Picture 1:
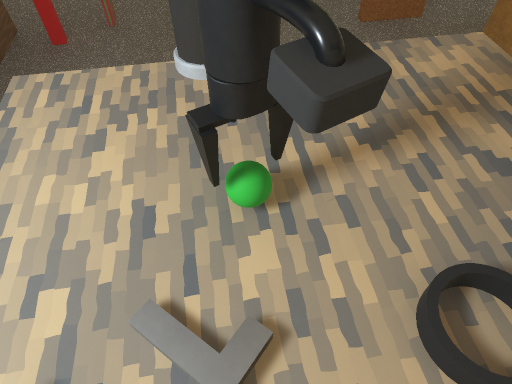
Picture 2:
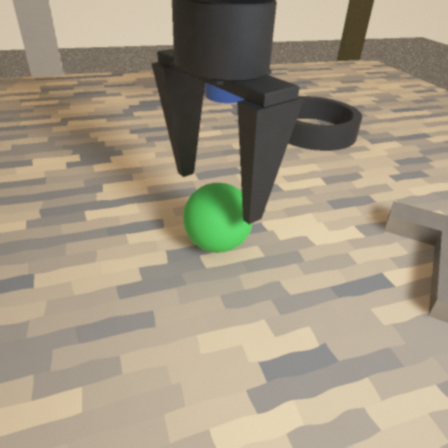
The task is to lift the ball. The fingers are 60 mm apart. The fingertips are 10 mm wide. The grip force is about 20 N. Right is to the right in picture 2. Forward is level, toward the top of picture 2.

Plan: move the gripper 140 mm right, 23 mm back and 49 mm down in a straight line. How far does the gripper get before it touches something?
About 16 mm
